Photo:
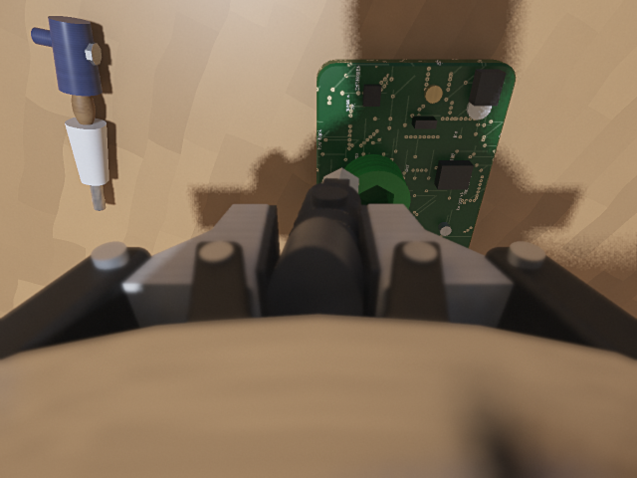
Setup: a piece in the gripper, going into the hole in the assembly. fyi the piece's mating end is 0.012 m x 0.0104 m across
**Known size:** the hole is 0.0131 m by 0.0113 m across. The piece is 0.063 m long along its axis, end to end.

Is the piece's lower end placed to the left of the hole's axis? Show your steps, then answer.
Tip at (341, 185), hole at (375, 203)
Gap along the axis ≈ 1.0 mm
Pushed straight in, it lands at (341, 184)
Its miss has a component of 29.8 px left
Scale that way ≈ 3.23 px/mm
Offset = 29.8 / 3.23 = 9.2 mm
Final answer: Yes

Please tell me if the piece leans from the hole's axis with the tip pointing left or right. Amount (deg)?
Right, 6°

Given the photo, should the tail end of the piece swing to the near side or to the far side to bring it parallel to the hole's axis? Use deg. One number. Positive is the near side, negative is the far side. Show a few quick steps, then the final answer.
Tip at (341, 185)
50 mm back along its center line: (322, 274)
If it were straight, that would be at (354, 298)
The difference has a component of 26.8 px to the near side
At about 3.97 px/mm, that's 26.8 / 3.97 = 6.8 mm
Its tail end leans asin(6.8 / 50) = 8° that way, so its tip points to the far side
Final answer: -8

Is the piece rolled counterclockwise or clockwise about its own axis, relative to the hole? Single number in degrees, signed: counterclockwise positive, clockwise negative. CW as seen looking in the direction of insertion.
0

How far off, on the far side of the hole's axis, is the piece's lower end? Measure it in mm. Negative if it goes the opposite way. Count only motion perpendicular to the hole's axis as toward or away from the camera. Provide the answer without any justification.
-9.1

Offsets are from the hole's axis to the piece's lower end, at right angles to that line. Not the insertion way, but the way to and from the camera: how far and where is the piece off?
9.1 mm too close to the camera

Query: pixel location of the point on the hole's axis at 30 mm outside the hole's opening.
(390, 260)

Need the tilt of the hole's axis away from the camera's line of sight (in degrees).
30°

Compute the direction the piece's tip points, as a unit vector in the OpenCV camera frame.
[0.12, -0.47, 0.87]
